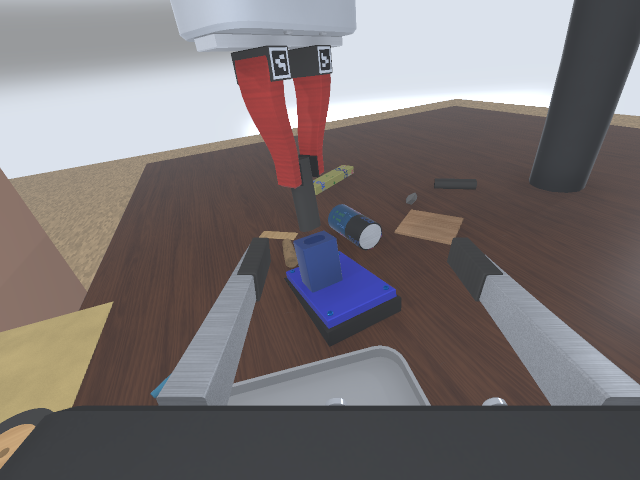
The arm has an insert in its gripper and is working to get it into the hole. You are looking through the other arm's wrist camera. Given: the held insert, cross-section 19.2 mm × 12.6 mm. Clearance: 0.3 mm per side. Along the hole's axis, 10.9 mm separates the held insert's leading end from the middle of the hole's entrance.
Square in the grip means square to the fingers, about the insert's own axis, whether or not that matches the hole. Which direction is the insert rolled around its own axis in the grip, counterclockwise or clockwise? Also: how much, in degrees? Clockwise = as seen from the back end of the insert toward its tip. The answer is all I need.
clockwise, 15 deg
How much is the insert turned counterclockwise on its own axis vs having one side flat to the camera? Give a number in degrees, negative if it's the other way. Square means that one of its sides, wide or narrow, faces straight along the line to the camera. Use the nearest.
33
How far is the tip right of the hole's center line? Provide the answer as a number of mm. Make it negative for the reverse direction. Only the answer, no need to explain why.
-1.3
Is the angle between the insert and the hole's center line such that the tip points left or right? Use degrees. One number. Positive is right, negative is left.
0
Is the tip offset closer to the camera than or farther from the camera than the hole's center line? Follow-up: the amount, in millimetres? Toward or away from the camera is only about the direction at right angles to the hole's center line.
farther, 1.9 mm
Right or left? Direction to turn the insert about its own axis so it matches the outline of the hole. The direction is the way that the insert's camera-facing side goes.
left
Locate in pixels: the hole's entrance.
[314, 239]
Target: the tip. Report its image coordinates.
[310, 227]
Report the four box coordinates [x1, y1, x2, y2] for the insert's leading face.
[299, 223, 320, 231]
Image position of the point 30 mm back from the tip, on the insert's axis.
[303, 192]
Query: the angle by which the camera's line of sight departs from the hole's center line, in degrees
66 deg
